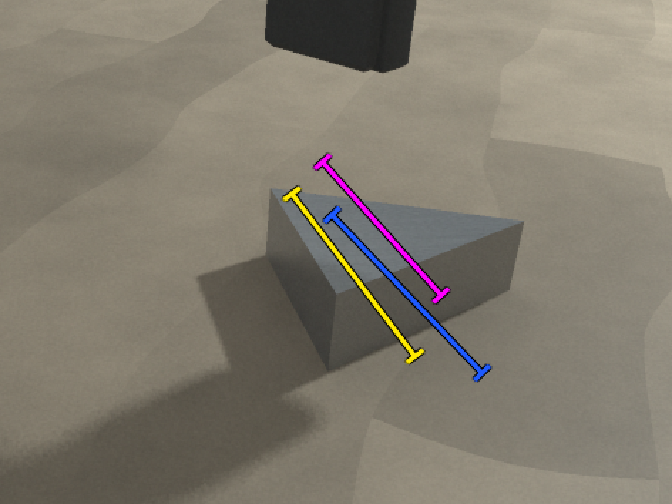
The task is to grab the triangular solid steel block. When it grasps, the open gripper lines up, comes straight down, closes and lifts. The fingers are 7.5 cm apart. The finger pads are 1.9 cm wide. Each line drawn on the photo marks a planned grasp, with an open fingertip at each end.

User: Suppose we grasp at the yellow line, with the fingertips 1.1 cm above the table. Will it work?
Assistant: Yes.
